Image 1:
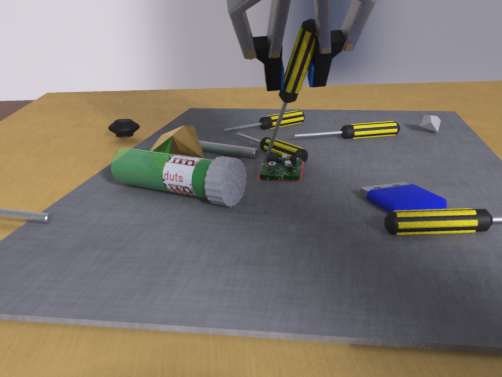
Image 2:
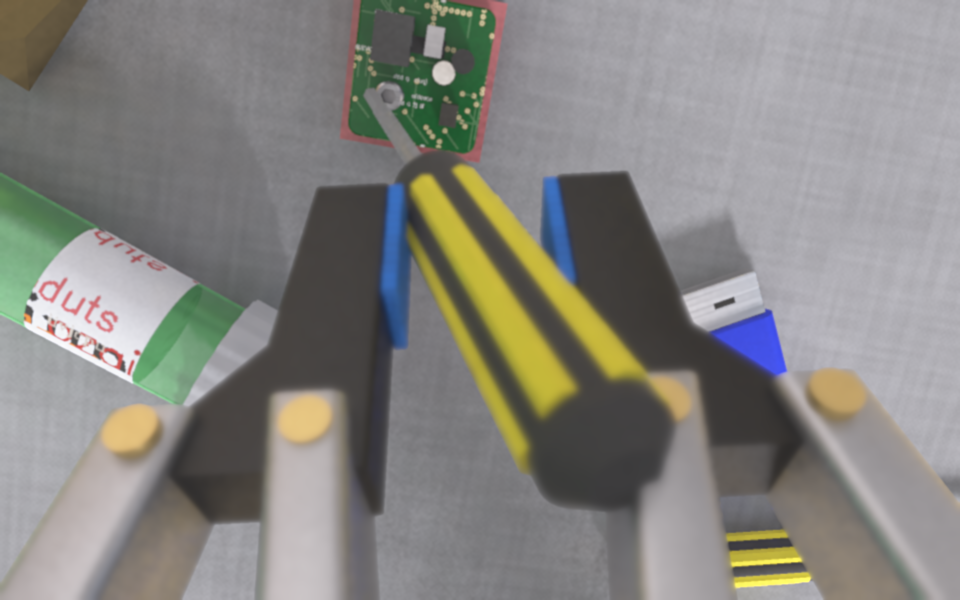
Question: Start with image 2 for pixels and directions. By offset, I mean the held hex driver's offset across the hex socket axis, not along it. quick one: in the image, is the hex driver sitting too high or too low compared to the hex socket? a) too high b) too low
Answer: a
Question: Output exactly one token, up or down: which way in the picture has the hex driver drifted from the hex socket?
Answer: up
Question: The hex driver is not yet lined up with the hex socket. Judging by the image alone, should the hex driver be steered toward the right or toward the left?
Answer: Toward the right
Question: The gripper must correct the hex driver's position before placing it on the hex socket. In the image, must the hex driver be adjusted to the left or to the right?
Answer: To the right
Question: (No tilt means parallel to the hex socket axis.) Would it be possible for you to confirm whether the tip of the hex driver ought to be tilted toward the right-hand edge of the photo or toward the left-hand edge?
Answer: It ought to be tilted toward the right-hand edge.
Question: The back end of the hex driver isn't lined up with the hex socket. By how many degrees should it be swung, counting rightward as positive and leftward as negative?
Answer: -16°
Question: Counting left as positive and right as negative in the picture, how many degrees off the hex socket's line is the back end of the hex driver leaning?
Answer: -16°
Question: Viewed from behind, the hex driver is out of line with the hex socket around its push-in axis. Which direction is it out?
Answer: Counterclockwise
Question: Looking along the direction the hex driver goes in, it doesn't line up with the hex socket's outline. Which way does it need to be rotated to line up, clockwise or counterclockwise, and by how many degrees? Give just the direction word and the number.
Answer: clockwise 13
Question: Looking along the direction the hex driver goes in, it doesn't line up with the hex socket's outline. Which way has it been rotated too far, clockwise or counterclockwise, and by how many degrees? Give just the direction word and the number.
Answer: counterclockwise 13
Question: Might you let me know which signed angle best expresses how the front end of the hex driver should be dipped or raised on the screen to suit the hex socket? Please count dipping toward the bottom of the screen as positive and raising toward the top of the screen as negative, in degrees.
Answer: +12°
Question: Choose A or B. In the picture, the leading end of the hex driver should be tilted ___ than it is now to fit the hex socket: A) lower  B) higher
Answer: A
